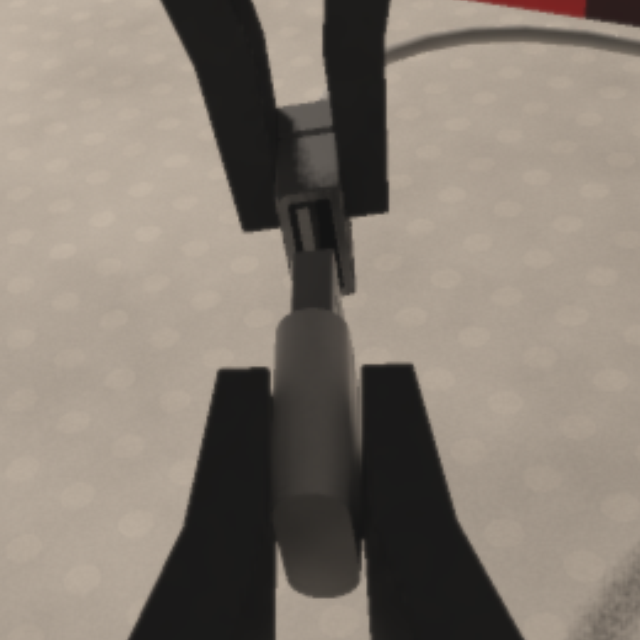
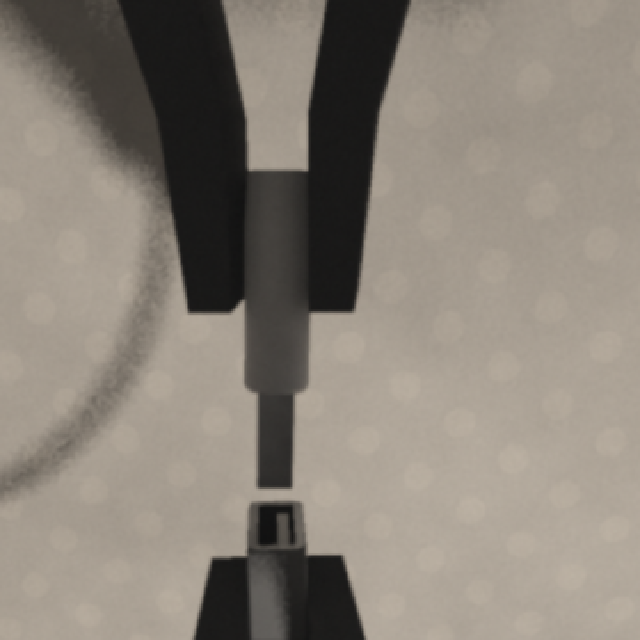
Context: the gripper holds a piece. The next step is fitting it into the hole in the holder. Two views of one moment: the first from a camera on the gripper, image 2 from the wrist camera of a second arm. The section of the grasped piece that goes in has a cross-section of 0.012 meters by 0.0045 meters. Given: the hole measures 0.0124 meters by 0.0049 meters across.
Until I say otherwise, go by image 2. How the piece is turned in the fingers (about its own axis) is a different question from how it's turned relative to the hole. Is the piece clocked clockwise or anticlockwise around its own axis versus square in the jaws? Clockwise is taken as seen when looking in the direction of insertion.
Anticlockwise

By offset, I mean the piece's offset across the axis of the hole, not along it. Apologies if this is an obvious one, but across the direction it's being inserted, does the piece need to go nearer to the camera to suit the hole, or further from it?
nearer

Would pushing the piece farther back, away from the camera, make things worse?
Yes

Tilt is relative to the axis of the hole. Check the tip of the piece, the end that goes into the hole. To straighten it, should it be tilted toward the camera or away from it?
Away from it

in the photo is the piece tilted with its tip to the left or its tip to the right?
left

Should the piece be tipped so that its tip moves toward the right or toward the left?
Its tip should move toward the right.

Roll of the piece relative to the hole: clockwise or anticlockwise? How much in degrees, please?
Clockwise, 1 deg
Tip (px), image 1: (319, 290)
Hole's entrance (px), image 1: (316, 247)
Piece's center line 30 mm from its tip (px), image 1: (317, 498)
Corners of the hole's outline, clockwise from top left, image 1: (286, 203), (329, 197), (344, 288), (304, 293)
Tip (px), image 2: (275, 475)
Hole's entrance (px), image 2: (276, 524)
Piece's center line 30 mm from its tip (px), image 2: (278, 227)
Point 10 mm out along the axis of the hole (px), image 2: (274, 451)
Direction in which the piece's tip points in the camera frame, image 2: [-0.01, 0.94, 0.35]
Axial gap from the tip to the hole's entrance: 6 mm
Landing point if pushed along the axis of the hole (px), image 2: (276, 517)
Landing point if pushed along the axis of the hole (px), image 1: (319, 262)
